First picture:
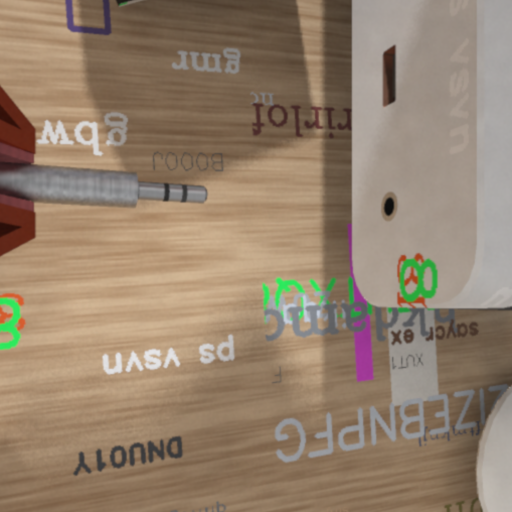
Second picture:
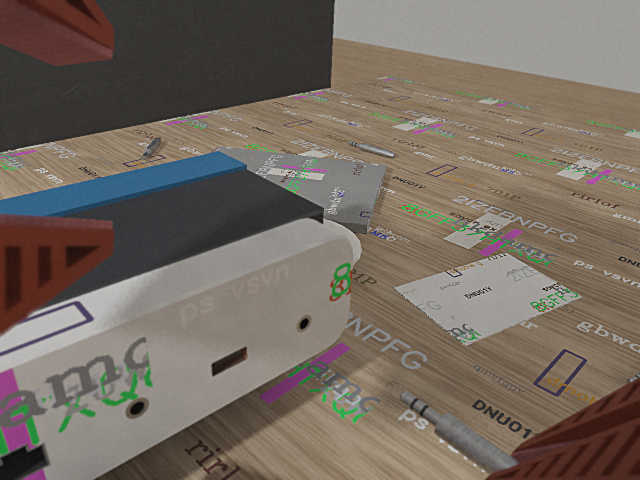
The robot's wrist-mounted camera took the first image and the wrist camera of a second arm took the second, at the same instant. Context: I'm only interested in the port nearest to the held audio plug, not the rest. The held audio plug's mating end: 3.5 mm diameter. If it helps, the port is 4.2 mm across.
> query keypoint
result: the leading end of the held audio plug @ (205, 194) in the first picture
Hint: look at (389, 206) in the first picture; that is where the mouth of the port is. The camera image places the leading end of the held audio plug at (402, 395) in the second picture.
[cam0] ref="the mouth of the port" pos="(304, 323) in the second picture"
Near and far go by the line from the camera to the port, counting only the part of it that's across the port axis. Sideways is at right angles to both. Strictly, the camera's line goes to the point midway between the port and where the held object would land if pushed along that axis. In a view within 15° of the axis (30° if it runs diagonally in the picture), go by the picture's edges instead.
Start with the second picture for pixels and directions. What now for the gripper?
It's lined up and straight, so guide it straight in.

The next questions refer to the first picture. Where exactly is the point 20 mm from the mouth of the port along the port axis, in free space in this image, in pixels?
(310, 201)

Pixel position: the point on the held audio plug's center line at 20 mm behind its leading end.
(102, 188)

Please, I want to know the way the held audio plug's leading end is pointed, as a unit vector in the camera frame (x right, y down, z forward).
[0.92, 0.00, 0.38]

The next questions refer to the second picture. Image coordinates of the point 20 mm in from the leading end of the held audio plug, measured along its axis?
(460, 437)

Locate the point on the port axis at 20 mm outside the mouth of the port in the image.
(345, 353)

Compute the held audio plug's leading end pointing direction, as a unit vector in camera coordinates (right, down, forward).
[-0.68, -0.38, 0.63]

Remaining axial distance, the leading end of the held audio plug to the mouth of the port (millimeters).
43.0 mm

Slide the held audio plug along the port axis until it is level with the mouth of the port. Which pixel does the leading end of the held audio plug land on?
(304, 324)

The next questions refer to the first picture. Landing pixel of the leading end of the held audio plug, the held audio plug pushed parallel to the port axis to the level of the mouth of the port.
(388, 207)
